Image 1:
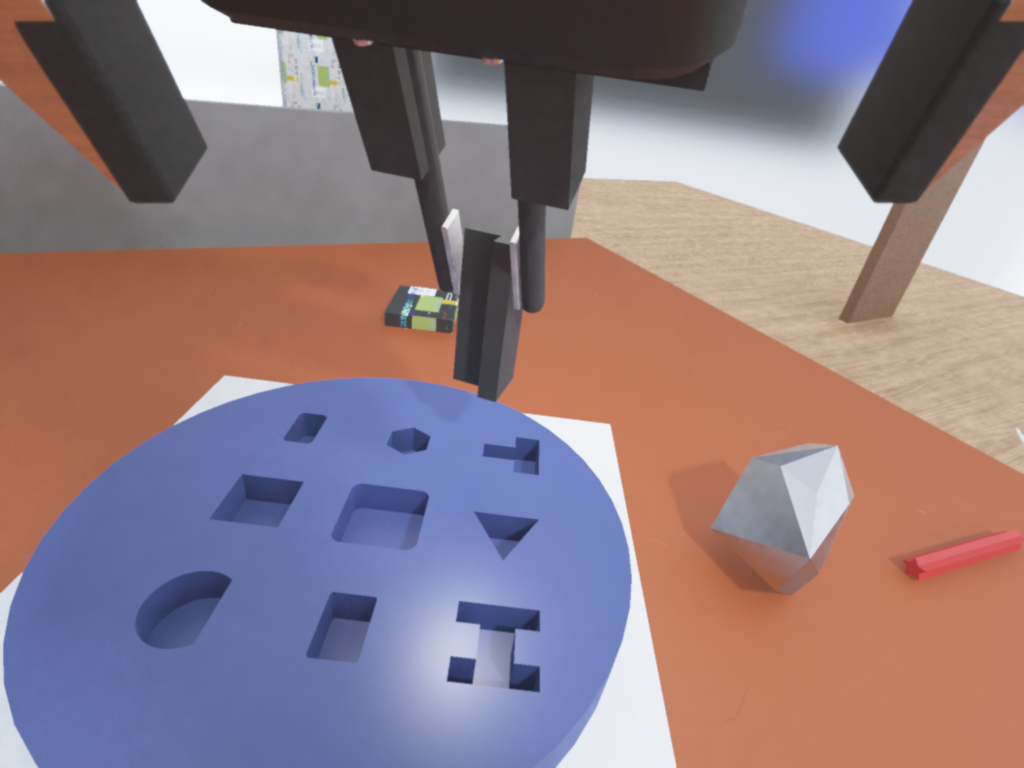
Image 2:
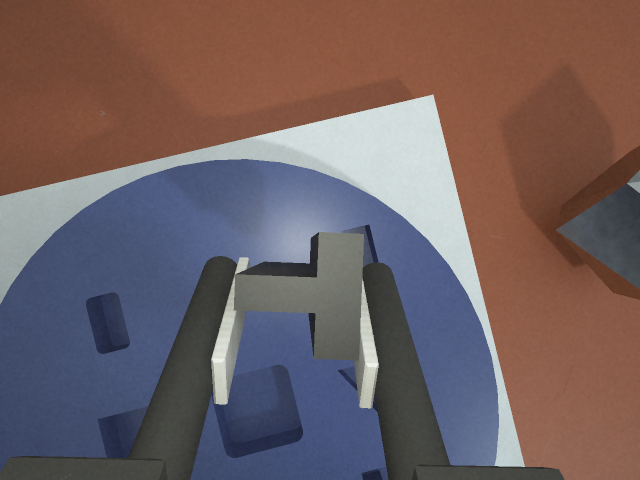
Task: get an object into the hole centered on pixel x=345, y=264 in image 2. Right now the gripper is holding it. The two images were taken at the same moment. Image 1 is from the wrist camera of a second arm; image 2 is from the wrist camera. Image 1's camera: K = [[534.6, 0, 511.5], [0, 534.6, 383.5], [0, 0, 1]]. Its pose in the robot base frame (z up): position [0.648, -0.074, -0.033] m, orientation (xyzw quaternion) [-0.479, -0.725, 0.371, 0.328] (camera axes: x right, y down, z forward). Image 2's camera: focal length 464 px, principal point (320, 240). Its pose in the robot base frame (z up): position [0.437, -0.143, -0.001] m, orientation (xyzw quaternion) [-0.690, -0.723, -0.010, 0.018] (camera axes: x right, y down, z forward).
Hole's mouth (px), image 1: (511, 453)
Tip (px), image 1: (480, 382)
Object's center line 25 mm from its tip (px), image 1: (485, 333)
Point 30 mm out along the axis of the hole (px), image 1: (519, 402)
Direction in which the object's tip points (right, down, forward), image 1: [-0.12, 0.85, 0.51]
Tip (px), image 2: (299, 273)
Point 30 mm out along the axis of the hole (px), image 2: (353, 267)
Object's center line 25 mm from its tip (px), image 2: (299, 278)
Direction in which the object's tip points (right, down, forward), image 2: [-0.04, 0.01, 1.00]
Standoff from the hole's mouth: 36.2 mm
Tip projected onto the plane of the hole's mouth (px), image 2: (299, 267)
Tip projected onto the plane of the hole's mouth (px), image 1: (473, 444)
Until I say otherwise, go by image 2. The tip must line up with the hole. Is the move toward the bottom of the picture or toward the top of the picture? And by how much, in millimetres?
Up, 1.5 mm
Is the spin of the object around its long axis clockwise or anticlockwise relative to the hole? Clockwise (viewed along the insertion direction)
Clockwise
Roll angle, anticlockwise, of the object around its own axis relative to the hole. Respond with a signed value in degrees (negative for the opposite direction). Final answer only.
-16.2
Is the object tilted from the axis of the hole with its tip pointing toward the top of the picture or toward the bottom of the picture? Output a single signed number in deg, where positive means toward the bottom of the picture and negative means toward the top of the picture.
0.0
